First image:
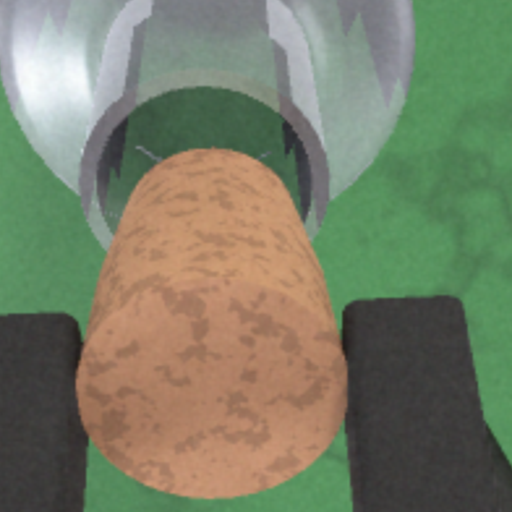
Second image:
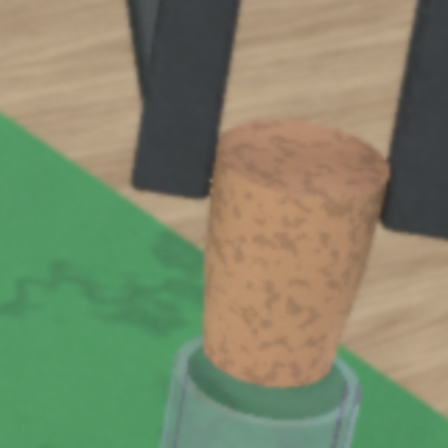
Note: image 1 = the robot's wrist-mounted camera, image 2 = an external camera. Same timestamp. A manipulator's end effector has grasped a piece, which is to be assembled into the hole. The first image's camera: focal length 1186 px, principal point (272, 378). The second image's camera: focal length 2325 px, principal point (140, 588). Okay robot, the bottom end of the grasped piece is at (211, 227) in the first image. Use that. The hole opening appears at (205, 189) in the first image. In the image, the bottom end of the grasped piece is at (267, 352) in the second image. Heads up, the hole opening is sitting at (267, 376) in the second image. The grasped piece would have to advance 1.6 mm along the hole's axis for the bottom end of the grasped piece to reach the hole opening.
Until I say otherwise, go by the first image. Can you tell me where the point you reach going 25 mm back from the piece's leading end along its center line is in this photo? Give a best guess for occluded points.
(213, 374)

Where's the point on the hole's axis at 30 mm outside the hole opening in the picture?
(201, 368)

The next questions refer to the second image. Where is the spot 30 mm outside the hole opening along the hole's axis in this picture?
(308, 165)

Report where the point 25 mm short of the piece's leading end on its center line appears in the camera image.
(299, 179)

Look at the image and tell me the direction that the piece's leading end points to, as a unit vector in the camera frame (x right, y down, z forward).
[-0.12, 0.80, 0.58]

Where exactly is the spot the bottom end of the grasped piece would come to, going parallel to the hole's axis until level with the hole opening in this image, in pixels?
(265, 363)

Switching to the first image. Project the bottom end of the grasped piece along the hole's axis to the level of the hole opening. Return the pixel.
(211, 219)

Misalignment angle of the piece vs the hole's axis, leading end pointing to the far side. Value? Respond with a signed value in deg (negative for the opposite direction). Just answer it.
1

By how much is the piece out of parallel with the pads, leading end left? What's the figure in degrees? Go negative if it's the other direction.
1

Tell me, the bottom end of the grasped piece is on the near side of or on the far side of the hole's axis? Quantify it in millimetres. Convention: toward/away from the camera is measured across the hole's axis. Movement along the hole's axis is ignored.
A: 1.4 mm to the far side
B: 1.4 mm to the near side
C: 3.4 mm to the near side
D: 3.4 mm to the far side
D
